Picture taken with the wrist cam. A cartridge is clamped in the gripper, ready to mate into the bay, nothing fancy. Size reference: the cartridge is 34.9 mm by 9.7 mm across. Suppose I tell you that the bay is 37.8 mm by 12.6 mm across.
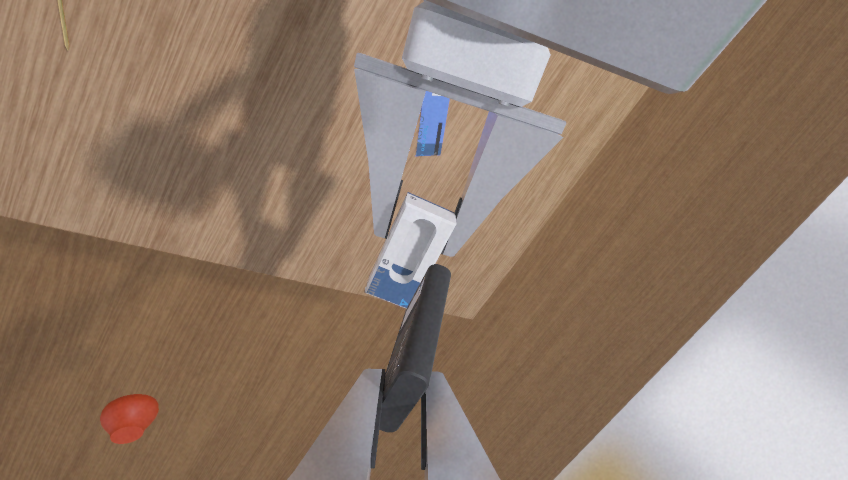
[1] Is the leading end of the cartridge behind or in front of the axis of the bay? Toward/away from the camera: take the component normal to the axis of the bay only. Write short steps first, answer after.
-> Leading end at (427, 294), bay at (412, 252)
Gap along the axis ≈ 31.4 mm
Pushed straight in, it lands at (428, 258)
Its miss has a component of 4.6 px away from the viewer
Scale that way ≈ 1.79 px/mm
Offset = 4.6 / 1.79 = 2.6 mm
So: Behind

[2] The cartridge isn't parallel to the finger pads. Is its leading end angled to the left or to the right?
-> Right

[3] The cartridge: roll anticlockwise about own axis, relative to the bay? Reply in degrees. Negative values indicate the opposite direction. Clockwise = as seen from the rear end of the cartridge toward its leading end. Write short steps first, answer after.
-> Across its leading end, its midline runs from (417, 290) to (436, 298)
Matched to the bay, that would run from (417, 289) to (436, 298)
So it's rolled about 2° anticlockwise
So: 2

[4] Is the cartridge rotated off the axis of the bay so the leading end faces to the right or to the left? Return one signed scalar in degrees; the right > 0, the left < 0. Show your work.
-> Leading end at (427, 294)
50 mm back along its center line: (398, 400)
If it were straight, that would be at (423, 387)
The difference has a component of 23.5 px to the left
At about 3.28 px/mm, that's 23.5 / 3.28 = 7.2 mm
Its rear end leans asin(7.2 / 50) = 8° that way, so its leading end points to the right
So: 8

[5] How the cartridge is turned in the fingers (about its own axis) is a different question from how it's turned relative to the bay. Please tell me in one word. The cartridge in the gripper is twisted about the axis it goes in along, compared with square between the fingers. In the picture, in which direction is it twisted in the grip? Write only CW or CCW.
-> CW

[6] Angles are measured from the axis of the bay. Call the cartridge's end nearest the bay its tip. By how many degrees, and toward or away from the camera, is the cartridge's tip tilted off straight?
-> 9 degrees, toward the camera.

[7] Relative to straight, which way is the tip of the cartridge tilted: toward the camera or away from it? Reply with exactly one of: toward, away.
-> toward
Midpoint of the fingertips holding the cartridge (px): (403, 374)
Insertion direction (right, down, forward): [0.02, -0.43, 0.90]
